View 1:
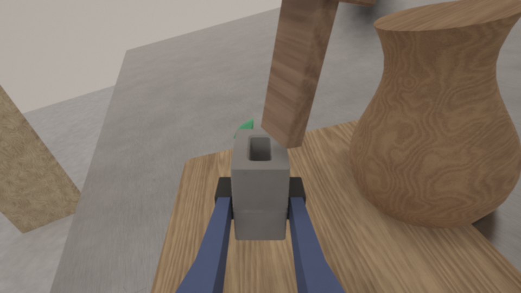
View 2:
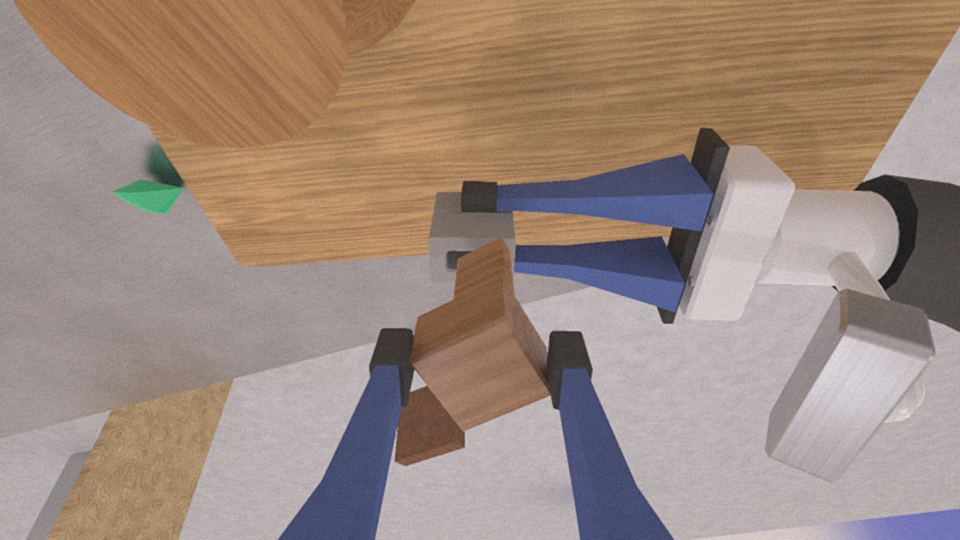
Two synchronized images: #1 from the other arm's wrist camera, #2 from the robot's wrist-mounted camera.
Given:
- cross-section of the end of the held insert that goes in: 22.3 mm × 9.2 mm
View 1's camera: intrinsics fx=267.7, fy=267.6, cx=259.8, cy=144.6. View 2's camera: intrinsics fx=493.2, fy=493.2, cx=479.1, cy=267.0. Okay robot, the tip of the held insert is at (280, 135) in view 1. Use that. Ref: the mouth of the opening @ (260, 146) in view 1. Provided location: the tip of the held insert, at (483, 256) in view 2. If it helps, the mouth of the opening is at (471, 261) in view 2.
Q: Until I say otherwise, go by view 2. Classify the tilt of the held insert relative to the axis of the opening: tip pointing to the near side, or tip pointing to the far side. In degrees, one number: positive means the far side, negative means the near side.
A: 9
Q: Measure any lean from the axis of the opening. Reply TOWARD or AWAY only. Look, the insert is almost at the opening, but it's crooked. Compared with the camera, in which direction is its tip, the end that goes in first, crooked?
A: AWAY
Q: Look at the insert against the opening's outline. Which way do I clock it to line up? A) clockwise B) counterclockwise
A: A
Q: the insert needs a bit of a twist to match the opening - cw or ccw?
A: cw
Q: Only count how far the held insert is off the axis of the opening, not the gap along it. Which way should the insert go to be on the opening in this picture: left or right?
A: left
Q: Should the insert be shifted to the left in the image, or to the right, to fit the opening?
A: It should be shifted to the left.
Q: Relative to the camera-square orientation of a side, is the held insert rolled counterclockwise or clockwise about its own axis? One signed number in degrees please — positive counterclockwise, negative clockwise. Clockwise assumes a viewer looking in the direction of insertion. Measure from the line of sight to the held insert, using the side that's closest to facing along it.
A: 30
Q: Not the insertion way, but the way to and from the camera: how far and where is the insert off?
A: 9 mm too close to the camera
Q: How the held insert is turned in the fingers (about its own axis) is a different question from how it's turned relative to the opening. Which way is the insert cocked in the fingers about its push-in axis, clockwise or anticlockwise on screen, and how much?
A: anticlockwise, 30°
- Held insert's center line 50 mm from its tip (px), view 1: (305, 13)
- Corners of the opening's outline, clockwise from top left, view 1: (250, 135), (270, 135), (271, 159), (248, 159)
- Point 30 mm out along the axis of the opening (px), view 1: (260, 86)
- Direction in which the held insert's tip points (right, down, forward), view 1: [-0.15, 0.86, 0.49]
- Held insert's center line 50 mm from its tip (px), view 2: (483, 321)
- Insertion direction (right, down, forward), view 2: [0.01, -0.59, 0.81]
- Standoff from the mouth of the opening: 0.009 m
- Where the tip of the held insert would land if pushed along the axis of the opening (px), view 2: (483, 245)
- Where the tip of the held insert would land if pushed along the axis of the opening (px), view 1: (279, 152)
